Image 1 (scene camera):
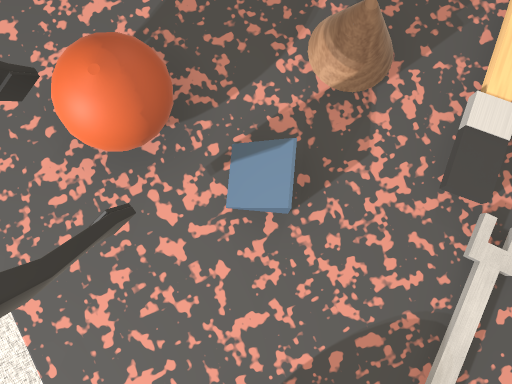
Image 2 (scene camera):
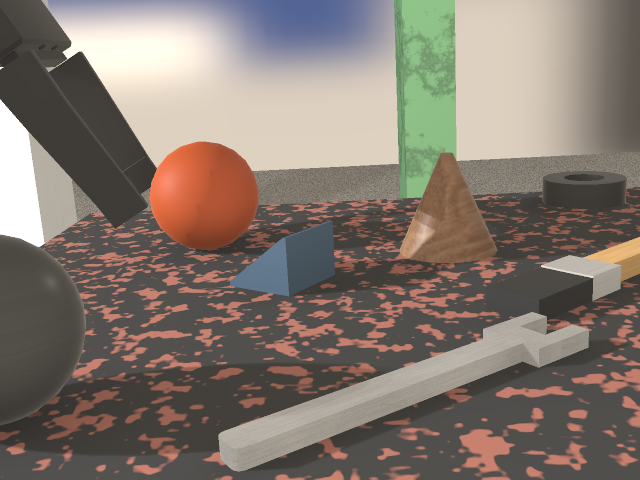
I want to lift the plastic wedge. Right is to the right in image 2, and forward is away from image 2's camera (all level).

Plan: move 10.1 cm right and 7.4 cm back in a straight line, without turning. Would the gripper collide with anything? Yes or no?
Yes
